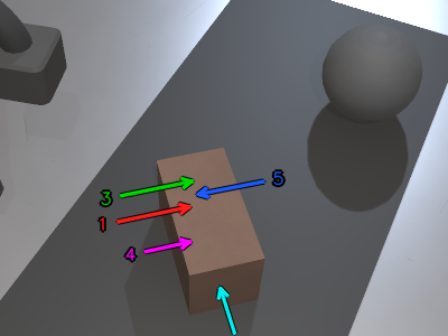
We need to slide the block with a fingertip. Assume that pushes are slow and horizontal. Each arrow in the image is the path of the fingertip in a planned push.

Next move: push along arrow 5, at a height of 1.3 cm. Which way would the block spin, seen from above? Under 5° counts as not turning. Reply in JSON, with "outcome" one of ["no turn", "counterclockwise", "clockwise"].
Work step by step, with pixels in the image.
The push goes from (263, 181) to (198, 194).
In the image, it goes mostly left.
The center of mass is at (206, 229). Projected to the push's height, it's at (206, 239).
The push's line passes above the center of mass.
Pushing left, above the center of mass, turns it counterclockwise.
Answer: {"outcome": "counterclockwise"}
